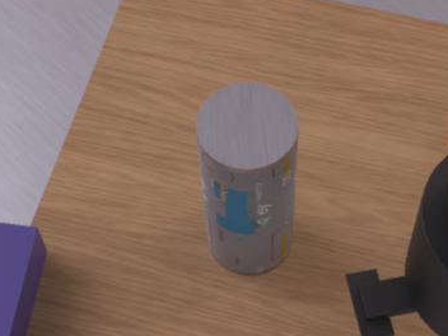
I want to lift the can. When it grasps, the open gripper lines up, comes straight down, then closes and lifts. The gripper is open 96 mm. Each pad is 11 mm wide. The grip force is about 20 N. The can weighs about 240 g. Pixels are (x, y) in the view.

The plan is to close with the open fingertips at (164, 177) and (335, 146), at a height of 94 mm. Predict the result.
It's held firmly, and lifts cleanly.
